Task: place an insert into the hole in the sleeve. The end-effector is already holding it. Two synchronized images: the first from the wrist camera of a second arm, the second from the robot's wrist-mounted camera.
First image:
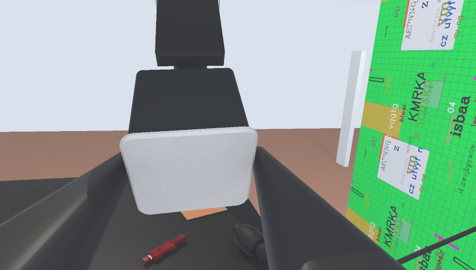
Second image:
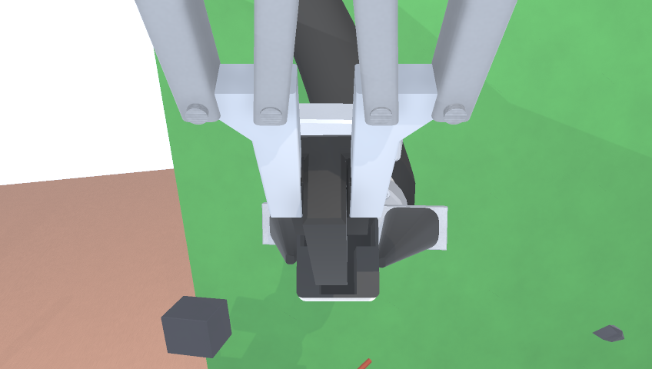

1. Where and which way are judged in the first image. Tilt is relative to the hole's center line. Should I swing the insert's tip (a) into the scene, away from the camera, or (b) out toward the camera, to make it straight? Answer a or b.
b
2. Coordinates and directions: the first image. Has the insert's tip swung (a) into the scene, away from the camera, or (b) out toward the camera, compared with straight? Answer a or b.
a
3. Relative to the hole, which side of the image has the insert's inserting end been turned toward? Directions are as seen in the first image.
Left
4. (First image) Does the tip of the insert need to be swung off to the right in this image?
Yes.
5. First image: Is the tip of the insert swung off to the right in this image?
No.
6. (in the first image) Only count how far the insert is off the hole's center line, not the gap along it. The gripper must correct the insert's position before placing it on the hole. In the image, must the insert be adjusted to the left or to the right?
To the left
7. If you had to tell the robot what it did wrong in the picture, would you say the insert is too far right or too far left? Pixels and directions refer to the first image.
I'd say it's too far right.
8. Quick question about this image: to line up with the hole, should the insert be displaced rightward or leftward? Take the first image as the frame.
It should be displaced leftward.
